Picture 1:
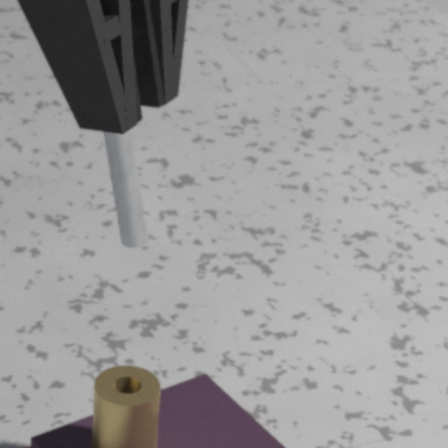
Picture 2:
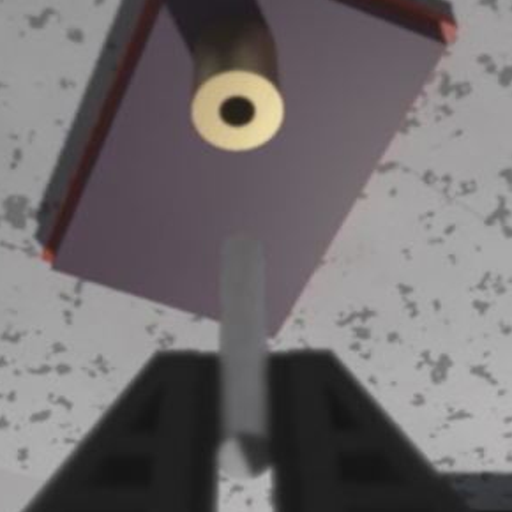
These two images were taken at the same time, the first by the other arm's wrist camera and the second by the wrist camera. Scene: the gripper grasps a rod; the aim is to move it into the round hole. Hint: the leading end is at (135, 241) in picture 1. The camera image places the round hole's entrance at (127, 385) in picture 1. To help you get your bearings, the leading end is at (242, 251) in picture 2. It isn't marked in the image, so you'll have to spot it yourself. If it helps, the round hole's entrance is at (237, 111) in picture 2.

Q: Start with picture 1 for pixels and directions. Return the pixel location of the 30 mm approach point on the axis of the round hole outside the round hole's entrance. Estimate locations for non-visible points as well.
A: (133, 269)
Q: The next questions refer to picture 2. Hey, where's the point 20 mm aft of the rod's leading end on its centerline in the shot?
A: (243, 323)
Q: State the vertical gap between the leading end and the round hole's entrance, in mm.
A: 36.7
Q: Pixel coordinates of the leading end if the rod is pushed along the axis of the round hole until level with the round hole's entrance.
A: (237, 111)
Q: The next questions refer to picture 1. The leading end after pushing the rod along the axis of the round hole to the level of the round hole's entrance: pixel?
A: (127, 385)
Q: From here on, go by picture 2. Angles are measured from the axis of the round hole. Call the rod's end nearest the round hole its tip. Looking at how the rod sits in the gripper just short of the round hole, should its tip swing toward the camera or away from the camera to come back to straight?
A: Its tip should swing 12° toward the camera.
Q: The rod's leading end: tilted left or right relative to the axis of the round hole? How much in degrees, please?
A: 0°
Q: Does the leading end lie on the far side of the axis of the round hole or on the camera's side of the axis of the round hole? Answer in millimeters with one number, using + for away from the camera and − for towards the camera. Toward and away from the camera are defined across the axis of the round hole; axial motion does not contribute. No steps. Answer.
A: 0.0
